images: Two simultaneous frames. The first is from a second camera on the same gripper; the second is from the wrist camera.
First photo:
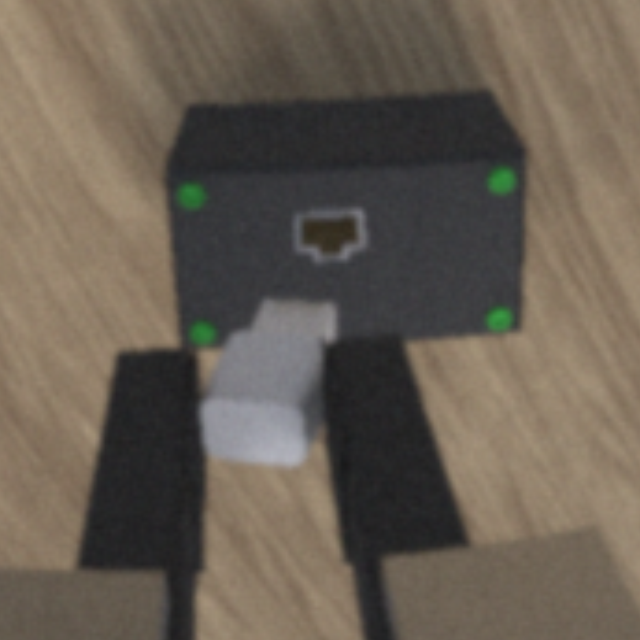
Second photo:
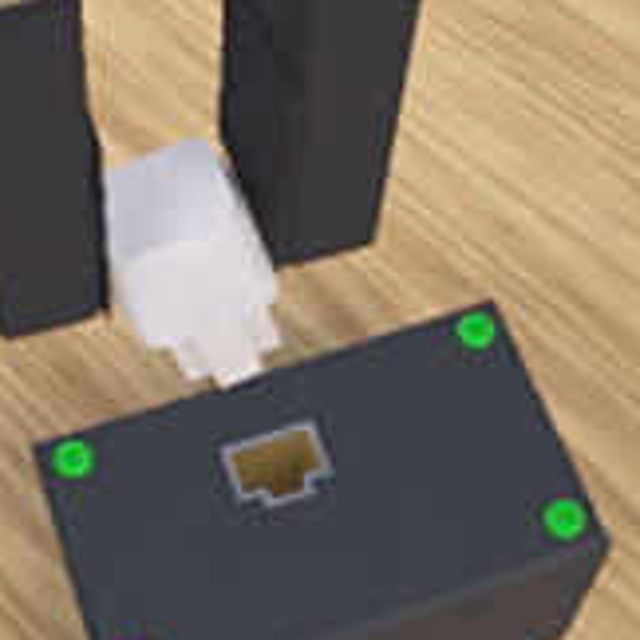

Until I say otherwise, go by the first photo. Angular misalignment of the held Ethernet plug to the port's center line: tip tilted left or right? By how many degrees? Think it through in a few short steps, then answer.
Tip at [300, 318]
30 mm back along its center line: [258, 418]
If it were straight, that would be at [298, 418]
The difference has a component of 40.0 px left
At about 7.14 px/mm, that's 40.0 / 7.14 = 5.6 mm
Its tail end leans asin(5.6 / 30) = 11° that way, so its tip points right
Answer: right, 11°
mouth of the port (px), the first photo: [329, 231]
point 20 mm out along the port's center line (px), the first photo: [331, 276]
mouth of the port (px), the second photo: [275, 460]
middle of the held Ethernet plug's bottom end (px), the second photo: [227, 341]
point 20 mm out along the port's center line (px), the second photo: [274, 396]
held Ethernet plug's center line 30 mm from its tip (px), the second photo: [164, 218]
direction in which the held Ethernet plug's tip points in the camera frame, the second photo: [0.25, 0.51, 0.83]
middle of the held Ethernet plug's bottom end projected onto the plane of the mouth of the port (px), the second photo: [237, 468]
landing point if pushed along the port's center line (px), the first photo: [302, 229]
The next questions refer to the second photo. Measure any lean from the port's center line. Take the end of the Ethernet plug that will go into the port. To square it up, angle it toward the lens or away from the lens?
Toward the lens
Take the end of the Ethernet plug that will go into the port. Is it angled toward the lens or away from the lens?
Away from the lens
